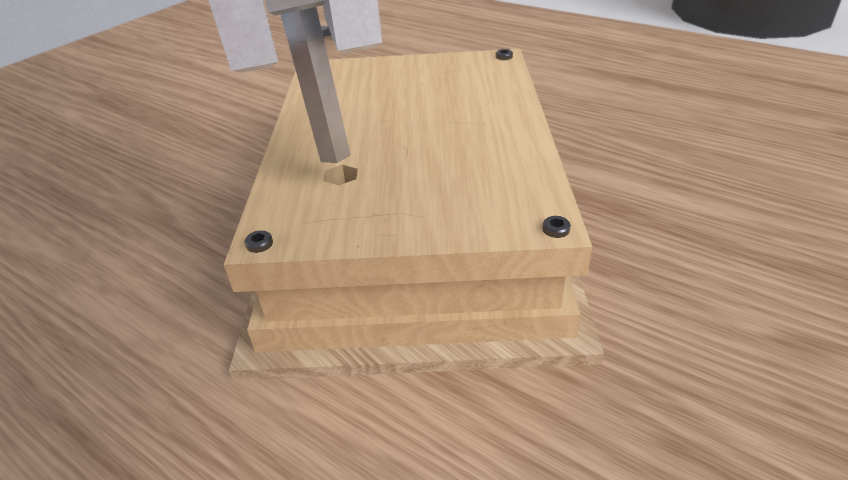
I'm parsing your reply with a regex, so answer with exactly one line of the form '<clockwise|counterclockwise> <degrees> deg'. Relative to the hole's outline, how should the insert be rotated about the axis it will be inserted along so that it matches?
clockwise 15 deg

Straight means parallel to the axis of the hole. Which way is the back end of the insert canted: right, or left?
It's canted left.

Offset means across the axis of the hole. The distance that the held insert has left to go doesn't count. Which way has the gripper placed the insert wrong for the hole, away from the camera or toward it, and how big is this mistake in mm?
Toward the camera, 3.0 mm.

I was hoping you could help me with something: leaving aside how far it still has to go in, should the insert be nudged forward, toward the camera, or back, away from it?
back
